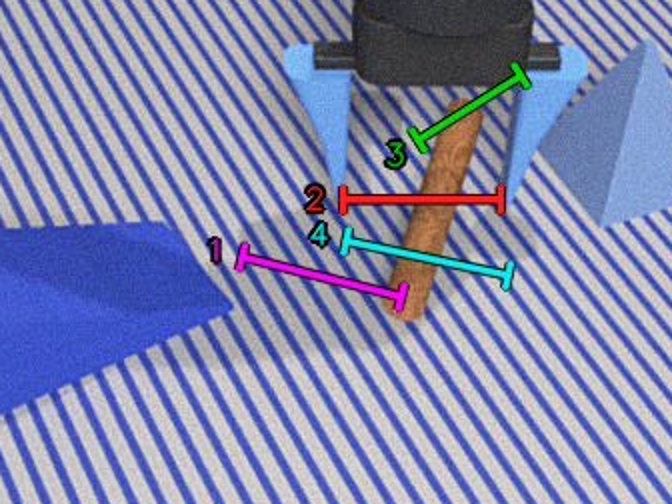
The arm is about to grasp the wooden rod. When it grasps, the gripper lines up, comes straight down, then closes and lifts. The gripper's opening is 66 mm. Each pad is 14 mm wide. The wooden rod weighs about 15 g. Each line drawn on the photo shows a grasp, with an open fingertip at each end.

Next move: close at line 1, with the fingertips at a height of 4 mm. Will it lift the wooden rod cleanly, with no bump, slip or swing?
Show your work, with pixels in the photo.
Open fingertips: (242, 256) and (401, 296)
Way in: a finger hits the wooden rod at (411, 267).
Answer: No
